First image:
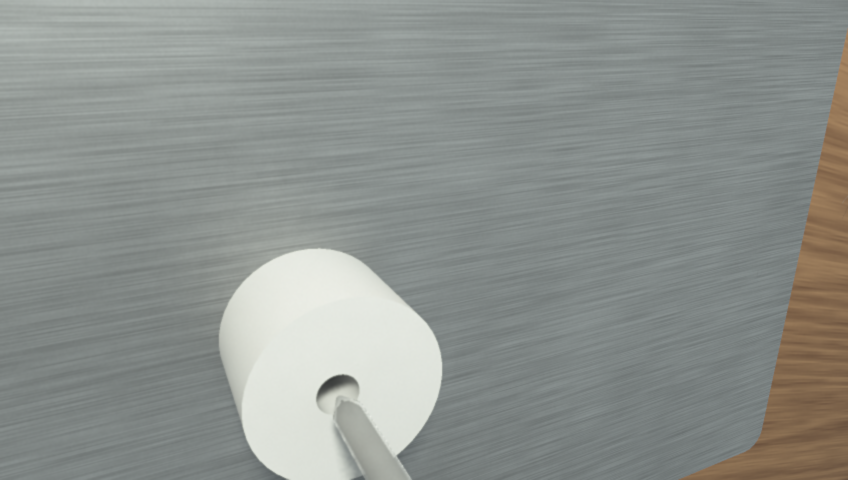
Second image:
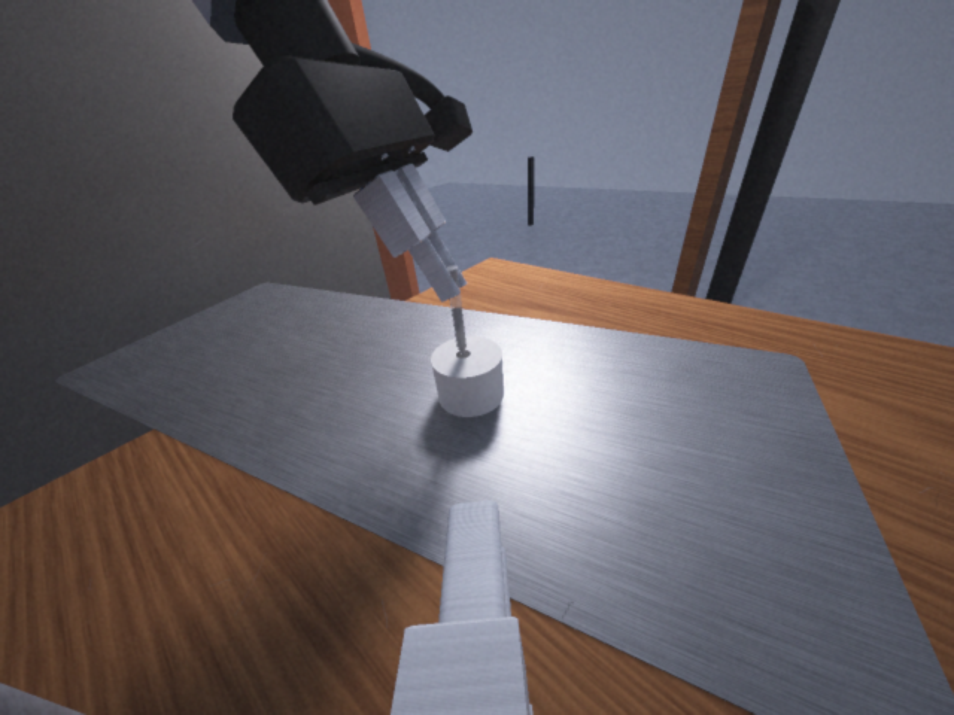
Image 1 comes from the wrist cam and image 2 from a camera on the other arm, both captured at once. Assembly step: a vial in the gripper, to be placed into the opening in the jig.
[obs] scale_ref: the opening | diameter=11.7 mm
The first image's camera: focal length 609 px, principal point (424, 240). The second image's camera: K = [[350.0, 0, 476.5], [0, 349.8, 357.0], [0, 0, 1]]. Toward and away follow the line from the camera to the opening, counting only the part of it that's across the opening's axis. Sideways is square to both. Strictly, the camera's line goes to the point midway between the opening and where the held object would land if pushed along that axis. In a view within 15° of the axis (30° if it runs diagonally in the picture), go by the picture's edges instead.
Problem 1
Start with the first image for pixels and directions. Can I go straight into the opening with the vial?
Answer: Yes. It's lined up and straight, so slide it straight in.
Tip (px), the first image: (339, 398)
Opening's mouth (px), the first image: (338, 394)
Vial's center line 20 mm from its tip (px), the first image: (366, 444)
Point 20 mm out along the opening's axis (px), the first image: (365, 439)
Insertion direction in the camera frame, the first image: [-0.43, -0.30, 0.85]
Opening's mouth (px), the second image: (463, 354)
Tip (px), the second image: (463, 354)
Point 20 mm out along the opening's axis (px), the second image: (460, 331)
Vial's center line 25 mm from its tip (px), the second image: (459, 326)
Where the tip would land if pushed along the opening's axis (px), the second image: (463, 355)
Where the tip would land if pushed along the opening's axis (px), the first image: (339, 398)

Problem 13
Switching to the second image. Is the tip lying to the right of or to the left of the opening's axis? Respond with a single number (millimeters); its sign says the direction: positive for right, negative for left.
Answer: -0.4

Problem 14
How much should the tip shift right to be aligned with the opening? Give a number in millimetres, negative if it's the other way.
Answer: +0.4

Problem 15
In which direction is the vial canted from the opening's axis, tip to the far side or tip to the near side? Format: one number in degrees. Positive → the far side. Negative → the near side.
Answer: 0

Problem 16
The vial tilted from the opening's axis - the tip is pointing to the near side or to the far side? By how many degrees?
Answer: 0 degrees
